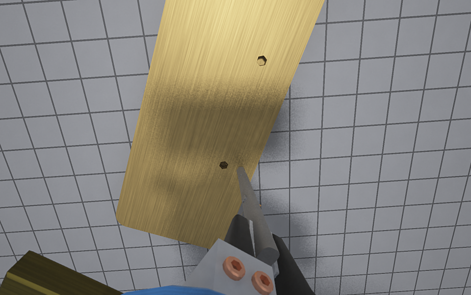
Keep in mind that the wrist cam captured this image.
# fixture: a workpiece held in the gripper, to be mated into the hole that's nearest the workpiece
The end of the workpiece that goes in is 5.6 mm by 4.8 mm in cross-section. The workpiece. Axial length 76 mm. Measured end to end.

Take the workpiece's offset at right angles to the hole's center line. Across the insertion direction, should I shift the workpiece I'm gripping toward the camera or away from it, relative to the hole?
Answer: I should shift it toward the camera.
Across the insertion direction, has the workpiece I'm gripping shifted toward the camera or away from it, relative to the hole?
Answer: It has shifted away from the camera.
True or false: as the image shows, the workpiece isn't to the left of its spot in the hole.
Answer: True
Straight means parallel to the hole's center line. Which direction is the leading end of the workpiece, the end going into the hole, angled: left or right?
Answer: left
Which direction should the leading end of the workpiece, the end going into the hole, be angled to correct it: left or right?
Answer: right
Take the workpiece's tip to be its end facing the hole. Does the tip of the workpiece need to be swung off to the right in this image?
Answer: Yes.
